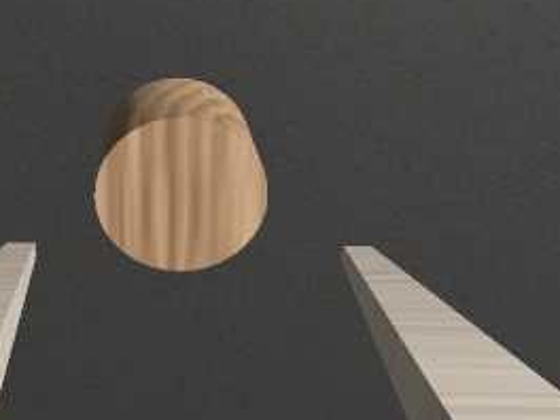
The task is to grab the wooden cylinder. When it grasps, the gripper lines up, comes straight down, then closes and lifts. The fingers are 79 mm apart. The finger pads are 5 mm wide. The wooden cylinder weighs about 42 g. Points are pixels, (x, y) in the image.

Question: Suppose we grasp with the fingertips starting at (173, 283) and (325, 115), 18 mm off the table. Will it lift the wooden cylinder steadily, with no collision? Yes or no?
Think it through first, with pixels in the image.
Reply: Way in: clear.
The fingers overlap it by 16 mm from their tips.
They meet a corner or a slope.
That's too steep for friction to hold.
Answer: No
